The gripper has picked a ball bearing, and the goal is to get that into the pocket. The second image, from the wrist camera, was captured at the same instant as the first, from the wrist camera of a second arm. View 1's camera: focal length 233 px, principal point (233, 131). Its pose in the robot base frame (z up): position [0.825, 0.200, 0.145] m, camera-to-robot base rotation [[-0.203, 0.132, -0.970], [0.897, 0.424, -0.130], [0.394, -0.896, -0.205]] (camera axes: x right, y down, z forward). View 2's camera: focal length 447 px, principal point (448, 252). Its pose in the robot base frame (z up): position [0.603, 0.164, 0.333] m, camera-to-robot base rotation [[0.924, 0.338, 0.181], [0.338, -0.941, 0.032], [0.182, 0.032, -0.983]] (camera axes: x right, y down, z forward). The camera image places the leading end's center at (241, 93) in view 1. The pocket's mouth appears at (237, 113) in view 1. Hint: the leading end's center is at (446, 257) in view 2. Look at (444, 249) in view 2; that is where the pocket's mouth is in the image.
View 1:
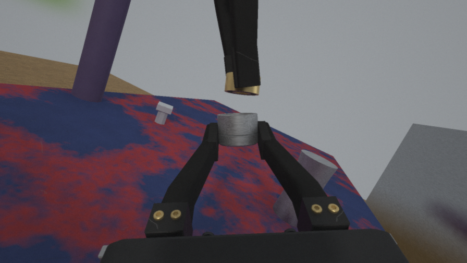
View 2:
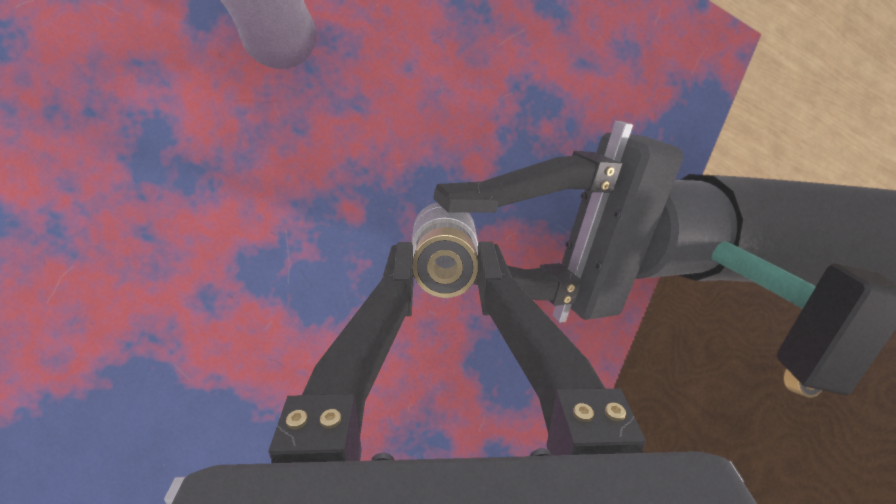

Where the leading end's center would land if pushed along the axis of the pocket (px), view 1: (242, 113)
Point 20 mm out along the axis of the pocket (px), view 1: (236, 88)
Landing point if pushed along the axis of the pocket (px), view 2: (445, 241)
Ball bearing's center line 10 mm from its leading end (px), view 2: (445, 264)

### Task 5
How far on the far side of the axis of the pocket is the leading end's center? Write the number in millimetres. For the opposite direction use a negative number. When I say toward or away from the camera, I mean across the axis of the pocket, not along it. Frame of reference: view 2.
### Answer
-3.9
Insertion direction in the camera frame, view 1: [0.03, 0.99, 0.13]
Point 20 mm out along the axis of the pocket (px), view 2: (445, 268)

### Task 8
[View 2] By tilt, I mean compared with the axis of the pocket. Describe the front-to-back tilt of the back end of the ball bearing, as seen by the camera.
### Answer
Leaning toward the camera

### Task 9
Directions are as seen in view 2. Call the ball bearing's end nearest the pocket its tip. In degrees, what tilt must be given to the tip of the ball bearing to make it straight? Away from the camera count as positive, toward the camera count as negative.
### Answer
-9°
